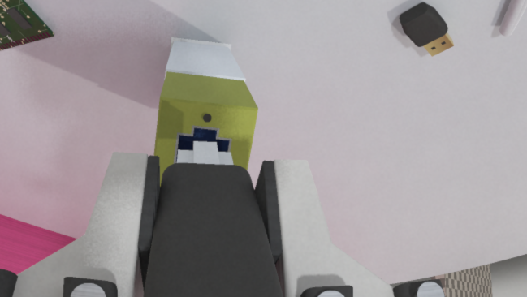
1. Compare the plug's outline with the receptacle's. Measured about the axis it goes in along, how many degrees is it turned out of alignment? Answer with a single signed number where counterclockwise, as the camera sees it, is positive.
+4.1 degrees
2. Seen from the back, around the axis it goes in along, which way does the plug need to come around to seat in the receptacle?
Clockwise
